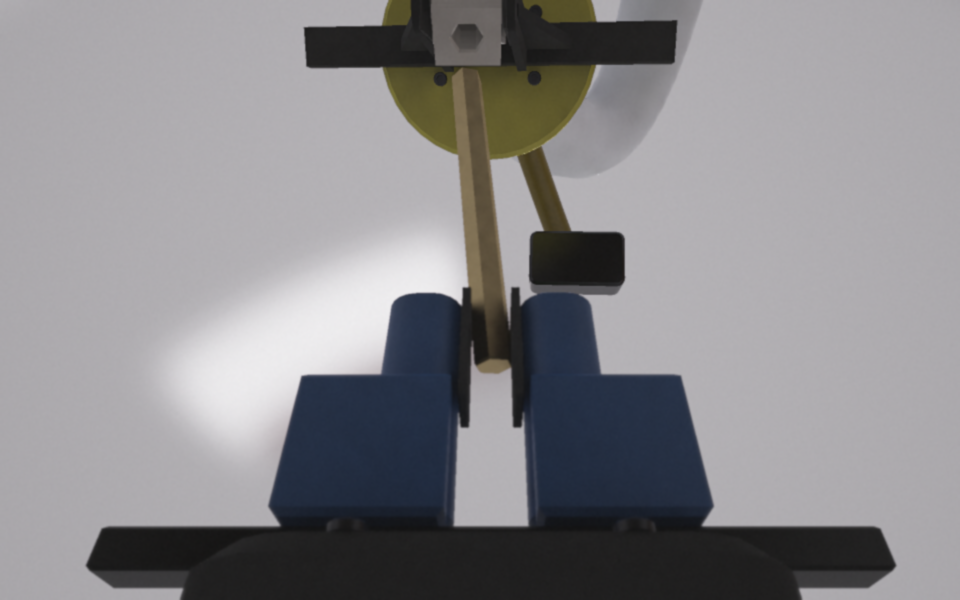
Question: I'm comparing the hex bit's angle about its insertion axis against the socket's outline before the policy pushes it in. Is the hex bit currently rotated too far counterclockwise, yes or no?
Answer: No.

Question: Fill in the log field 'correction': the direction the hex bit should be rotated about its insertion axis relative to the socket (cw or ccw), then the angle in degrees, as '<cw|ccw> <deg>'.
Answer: ccw 16

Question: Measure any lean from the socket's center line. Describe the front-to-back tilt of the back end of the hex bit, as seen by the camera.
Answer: Leaning away from the camera

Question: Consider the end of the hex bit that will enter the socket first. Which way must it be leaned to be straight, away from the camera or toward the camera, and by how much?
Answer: Away from the camera, 2°

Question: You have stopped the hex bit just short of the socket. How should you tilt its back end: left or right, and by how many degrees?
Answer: Left, 5°

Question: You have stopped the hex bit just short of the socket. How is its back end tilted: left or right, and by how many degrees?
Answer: Right, 5°

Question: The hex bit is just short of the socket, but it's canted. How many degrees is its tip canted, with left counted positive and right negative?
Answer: +5°

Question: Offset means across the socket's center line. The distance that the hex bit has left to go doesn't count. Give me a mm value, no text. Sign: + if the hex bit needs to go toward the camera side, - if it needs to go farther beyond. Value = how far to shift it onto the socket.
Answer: 4.9
